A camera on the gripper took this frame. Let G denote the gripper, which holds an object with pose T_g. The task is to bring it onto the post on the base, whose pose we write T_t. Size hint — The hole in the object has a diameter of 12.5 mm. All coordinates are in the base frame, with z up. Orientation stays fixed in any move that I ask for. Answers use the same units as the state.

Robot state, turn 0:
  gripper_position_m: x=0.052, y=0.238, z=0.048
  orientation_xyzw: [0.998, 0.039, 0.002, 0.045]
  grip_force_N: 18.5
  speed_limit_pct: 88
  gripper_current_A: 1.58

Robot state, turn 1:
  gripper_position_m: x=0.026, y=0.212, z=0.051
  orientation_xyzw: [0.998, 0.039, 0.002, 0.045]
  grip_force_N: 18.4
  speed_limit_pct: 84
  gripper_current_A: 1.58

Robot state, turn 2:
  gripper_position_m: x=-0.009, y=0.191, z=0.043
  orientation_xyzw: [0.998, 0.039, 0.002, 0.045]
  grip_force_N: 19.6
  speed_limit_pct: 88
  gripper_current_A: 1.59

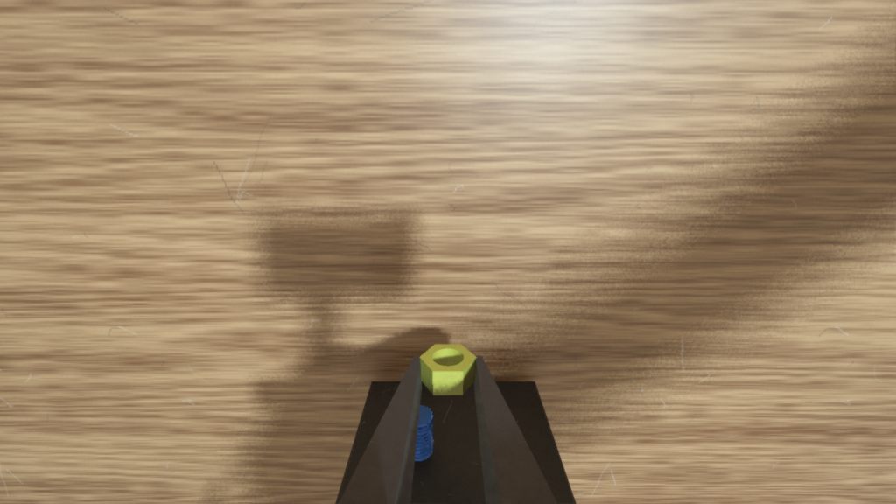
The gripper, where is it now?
x=-0.009, y=0.191, z=0.043
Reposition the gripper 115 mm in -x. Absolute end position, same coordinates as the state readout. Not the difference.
x=-0.124, y=0.191, z=0.043
